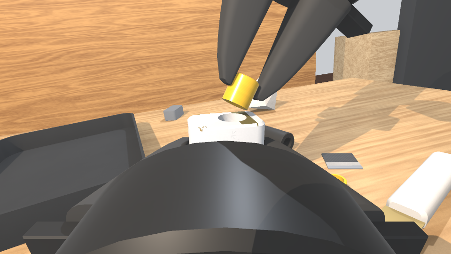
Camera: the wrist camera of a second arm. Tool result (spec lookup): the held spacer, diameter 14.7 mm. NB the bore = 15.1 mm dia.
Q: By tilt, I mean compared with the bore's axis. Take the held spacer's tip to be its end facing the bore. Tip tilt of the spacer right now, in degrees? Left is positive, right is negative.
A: +25°

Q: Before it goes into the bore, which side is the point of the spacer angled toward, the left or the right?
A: It's angled toward the left.

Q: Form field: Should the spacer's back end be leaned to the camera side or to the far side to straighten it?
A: The back end should be leaned 20° to the camera side.

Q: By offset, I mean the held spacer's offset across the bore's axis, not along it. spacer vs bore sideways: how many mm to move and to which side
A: 1 mm, left

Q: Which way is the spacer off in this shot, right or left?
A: It's off to the right.
